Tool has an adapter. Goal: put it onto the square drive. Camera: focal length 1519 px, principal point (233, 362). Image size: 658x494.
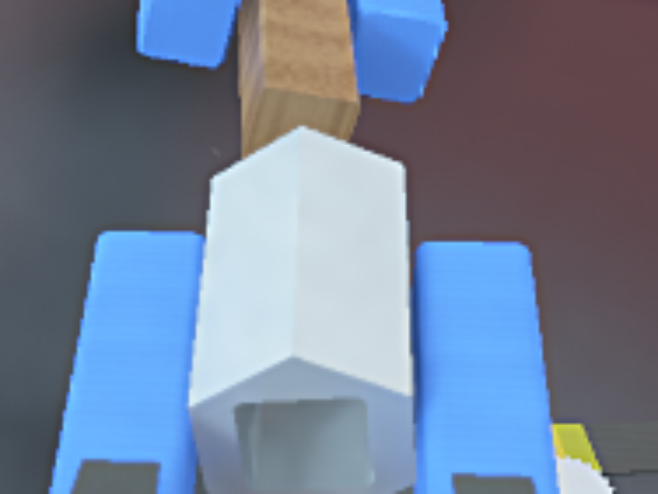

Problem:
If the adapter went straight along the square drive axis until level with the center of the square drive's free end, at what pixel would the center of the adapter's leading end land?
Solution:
(305, 119)
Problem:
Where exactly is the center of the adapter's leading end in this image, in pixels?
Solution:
(312, 212)
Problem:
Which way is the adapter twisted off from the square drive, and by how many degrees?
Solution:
Counterclockwise, 20°
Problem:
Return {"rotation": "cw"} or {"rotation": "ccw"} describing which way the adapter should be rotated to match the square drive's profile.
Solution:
{"rotation": "cw"}
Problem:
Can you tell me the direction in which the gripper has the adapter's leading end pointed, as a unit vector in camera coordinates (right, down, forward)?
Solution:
[0.06, -0.70, 0.71]
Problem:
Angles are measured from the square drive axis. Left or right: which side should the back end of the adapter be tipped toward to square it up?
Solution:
Right
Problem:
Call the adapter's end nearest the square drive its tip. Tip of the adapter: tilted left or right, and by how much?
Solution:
Right by 4°
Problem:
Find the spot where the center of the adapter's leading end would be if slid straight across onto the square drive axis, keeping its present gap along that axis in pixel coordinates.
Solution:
(307, 227)
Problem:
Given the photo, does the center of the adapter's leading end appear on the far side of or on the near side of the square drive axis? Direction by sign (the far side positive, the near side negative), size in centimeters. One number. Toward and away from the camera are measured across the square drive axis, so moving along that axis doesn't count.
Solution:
-0.17
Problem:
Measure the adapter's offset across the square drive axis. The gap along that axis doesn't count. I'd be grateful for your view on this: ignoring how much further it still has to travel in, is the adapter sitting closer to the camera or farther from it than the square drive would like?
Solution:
closer
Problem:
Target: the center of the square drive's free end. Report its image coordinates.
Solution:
(300, 134)
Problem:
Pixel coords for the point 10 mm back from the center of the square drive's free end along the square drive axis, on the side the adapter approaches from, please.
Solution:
(305, 201)
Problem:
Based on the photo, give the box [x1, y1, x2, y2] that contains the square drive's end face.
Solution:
[241, 85, 361, 181]
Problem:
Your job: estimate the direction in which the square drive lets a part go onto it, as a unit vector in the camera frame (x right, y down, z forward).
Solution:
[-0.01, -0.71, 0.70]
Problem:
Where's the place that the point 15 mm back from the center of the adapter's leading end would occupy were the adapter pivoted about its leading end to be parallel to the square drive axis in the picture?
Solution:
(321, 330)
